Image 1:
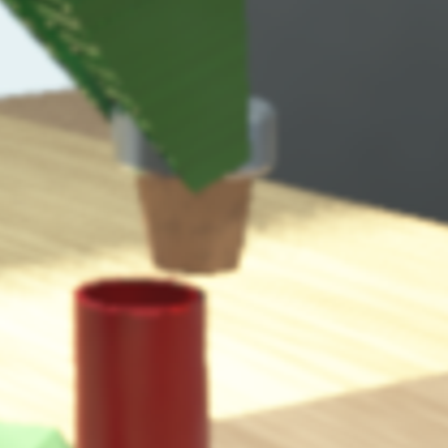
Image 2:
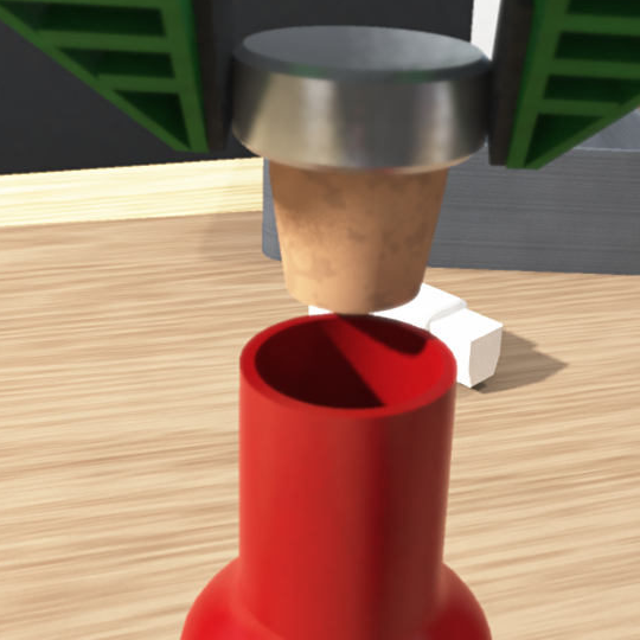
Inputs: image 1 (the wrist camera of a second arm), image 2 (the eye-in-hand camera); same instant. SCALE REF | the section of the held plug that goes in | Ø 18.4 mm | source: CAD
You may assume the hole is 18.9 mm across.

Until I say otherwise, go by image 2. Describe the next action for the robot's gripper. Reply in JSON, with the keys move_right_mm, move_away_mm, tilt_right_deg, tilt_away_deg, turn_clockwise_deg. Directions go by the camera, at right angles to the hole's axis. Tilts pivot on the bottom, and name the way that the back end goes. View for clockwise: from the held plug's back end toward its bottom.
{"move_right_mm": -0.1, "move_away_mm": -9.3, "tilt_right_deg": 0, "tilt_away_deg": 0, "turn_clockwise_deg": 0}
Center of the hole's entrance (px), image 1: (139, 293)
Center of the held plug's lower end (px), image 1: (195, 265)
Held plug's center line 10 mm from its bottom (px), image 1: (194, 203)
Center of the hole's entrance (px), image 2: (349, 359)
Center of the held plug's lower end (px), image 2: (353, 284)
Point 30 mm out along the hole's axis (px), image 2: (361, 63)
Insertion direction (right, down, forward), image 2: [-0.05, 0.95, 0.31]
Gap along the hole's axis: 4 mm
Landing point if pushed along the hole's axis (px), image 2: (352, 318)
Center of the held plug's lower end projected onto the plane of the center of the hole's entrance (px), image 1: (195, 290)
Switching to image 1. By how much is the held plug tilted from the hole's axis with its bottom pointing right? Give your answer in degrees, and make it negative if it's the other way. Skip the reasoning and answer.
0
